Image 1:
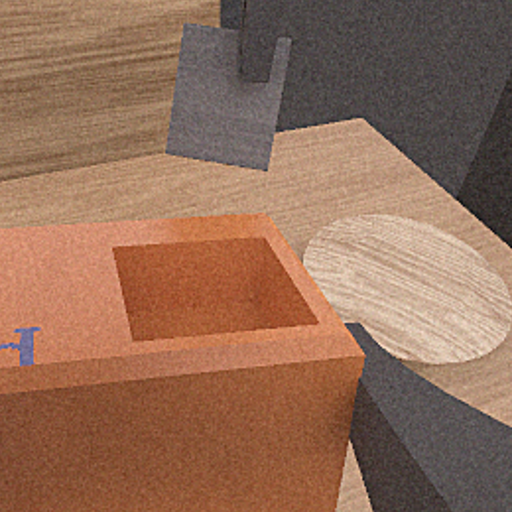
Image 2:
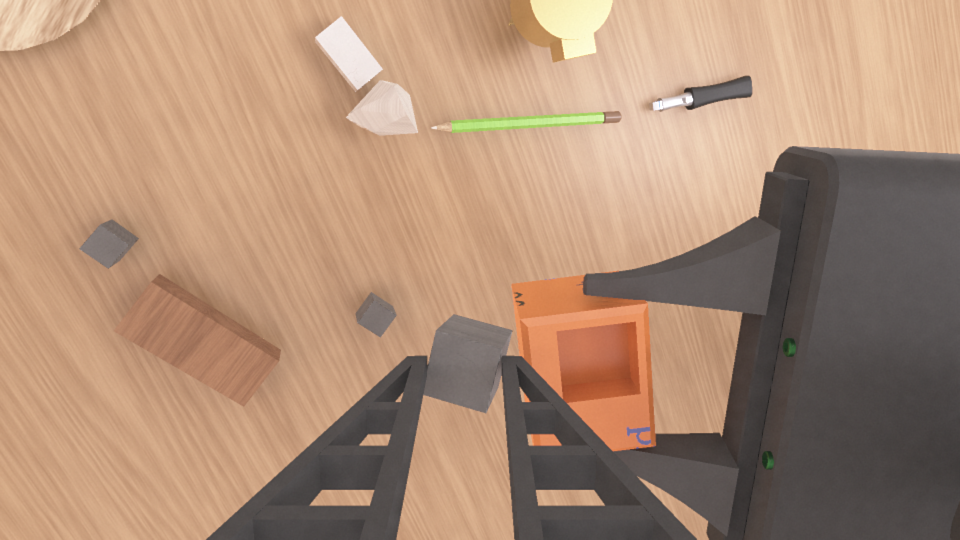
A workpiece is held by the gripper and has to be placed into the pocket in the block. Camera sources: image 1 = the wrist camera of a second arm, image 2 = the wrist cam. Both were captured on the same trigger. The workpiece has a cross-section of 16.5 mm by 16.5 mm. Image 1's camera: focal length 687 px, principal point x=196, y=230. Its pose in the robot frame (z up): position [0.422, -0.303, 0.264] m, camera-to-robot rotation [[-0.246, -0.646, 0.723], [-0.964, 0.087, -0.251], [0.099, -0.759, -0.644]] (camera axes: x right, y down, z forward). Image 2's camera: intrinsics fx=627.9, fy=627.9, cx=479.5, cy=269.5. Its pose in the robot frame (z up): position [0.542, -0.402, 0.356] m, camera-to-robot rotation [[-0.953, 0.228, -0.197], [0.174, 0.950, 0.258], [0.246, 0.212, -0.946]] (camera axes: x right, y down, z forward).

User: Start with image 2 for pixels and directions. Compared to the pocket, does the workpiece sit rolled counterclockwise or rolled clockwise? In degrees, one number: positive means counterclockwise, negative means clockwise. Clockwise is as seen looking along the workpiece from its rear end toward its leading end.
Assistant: -20
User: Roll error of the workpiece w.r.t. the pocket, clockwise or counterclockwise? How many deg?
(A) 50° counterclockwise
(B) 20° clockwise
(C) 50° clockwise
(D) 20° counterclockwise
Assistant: B
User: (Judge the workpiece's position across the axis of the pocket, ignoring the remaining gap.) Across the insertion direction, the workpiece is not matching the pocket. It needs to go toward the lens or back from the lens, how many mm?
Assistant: Back from the lens, 14.8 mm.
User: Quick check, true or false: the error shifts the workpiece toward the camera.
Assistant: True
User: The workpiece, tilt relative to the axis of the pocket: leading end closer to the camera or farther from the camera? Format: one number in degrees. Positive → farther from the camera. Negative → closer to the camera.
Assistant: 10
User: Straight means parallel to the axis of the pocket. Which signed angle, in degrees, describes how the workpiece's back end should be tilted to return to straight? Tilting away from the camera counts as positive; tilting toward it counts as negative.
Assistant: +10°
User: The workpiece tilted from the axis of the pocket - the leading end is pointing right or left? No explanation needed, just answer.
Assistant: right
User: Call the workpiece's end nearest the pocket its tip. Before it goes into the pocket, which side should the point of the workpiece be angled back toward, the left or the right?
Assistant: It should be angled back toward the left.
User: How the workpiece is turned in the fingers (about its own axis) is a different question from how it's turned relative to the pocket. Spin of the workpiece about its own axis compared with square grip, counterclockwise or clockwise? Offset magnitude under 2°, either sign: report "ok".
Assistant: clockwise
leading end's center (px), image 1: x=220, y=155
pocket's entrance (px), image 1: x=207, y=282
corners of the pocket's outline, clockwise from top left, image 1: x=111, y=246, x=264, y=236, x=320, y=324, x=132, y=342
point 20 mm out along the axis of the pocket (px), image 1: x=215, y=133
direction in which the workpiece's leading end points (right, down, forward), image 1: [-0.15, 0.95, 0.26]
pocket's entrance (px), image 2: x=599, y=363
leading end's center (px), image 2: x=476, y=350
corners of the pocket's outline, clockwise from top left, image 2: x=556, y=331, x=635, y=321, x=640, y=394, x=563, y=403
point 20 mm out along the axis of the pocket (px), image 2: x=615, y=395
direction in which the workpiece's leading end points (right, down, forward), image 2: [0.17, -0.13, 0.98]
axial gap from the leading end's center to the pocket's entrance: 0.0039 m
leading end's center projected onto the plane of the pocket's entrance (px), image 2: x=476, y=345
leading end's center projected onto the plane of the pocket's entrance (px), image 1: x=218, y=176
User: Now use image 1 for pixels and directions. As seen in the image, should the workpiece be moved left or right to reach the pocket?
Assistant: Left
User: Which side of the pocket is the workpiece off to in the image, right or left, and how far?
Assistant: Right, 0.8 mm
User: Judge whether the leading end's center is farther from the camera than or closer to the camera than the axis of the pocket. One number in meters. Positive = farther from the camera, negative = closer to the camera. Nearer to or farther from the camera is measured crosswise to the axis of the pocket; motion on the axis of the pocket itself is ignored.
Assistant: 0.0349
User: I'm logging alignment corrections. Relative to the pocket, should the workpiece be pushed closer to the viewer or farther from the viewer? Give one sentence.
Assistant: It should be pushed closer to the viewer.
